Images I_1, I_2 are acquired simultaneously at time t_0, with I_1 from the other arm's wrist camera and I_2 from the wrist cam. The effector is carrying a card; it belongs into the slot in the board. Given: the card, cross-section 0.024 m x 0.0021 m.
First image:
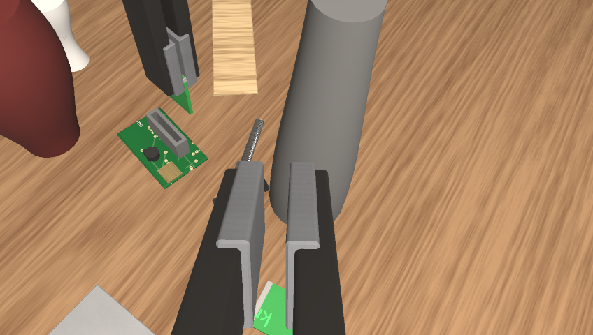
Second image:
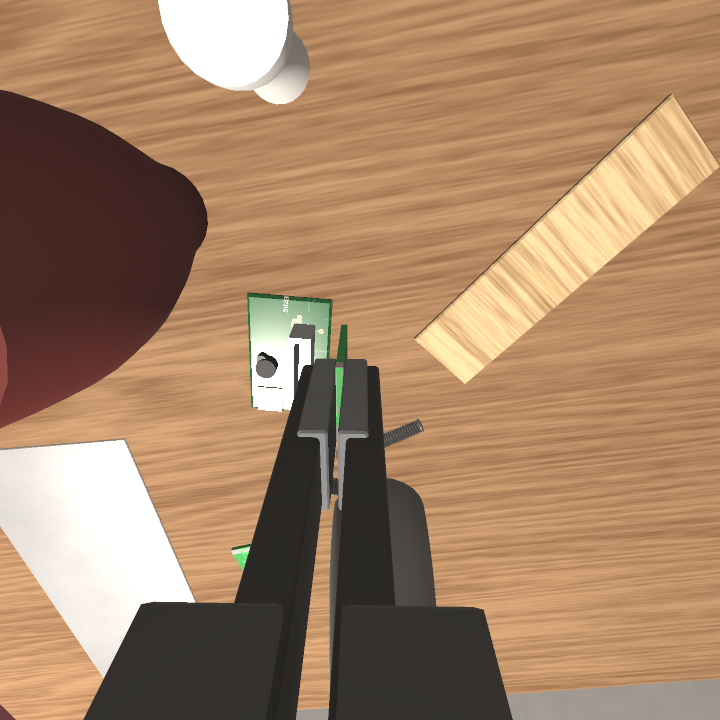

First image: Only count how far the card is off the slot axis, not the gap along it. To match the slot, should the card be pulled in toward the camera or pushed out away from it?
Pulled in

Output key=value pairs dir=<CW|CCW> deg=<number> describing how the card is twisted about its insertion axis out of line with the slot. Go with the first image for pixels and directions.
dir=CCW deg=4

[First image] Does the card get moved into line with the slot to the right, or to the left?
left
